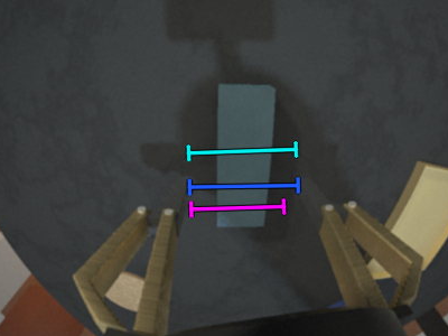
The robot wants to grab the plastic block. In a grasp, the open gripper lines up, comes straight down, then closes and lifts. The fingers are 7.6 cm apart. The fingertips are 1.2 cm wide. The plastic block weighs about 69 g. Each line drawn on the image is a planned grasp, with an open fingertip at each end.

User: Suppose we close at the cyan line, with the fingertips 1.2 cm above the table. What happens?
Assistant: It's held firmly, and lifts cleanly.
